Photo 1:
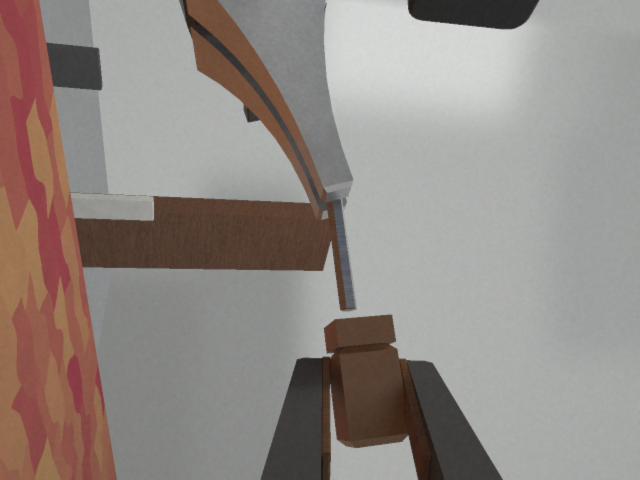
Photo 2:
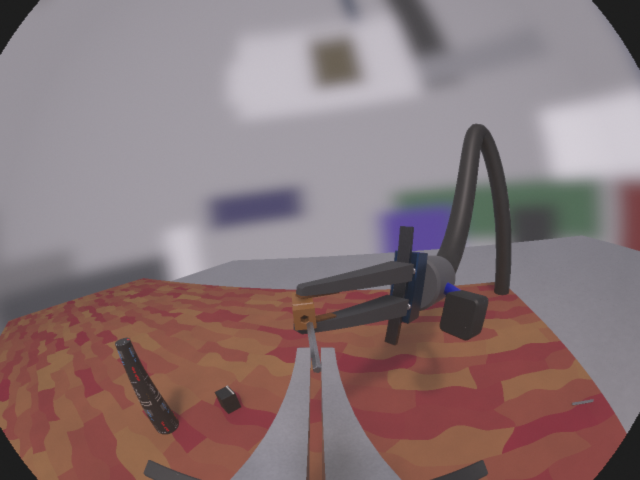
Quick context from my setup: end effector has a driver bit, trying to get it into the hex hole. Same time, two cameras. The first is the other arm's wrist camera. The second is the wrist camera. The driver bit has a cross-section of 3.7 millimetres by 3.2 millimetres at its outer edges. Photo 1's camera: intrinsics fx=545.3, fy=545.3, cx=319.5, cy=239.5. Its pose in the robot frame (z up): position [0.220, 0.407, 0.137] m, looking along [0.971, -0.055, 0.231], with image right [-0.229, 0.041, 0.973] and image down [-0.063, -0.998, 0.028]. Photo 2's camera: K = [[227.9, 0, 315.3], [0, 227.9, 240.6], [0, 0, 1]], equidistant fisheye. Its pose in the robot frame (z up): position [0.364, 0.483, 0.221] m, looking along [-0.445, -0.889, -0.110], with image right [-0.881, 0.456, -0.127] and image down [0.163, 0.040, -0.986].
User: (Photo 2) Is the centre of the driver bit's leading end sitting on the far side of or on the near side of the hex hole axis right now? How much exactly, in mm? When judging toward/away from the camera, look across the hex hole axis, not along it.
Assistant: 2.0 mm to the far side
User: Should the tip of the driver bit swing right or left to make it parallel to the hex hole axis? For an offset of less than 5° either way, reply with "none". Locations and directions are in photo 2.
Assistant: none
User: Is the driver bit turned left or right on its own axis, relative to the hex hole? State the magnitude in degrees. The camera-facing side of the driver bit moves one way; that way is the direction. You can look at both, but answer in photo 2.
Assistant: Hard to tell from this view: probably between 18° left and 14° right. I'd look again from closer, or from another side.
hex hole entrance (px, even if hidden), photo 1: (356, 321)
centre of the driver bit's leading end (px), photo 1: (348, 310)
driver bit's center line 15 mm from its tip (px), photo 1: (339, 240)
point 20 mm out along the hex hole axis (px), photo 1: (344, 230)
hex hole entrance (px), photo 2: (304, 319)
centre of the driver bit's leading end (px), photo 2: (309, 324)
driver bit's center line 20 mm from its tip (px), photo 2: (313, 347)
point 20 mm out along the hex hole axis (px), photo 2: (307, 342)
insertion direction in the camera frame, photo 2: [-0.10, -0.17, 0.98]
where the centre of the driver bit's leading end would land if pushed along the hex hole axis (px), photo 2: (309, 322)
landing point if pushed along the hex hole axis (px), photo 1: (350, 320)
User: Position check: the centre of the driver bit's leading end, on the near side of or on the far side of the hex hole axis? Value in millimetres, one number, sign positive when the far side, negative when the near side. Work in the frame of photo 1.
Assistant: -2.6
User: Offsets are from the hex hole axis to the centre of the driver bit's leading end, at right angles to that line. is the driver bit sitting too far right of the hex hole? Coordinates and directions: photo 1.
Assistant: no
